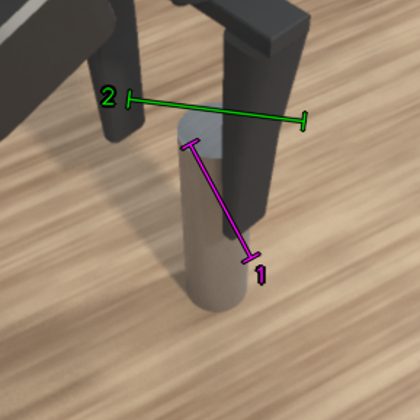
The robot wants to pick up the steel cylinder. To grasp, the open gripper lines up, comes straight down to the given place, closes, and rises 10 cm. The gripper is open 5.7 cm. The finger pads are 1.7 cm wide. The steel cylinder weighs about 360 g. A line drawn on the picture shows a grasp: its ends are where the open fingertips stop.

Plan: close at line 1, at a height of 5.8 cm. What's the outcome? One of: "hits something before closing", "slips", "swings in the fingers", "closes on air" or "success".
success
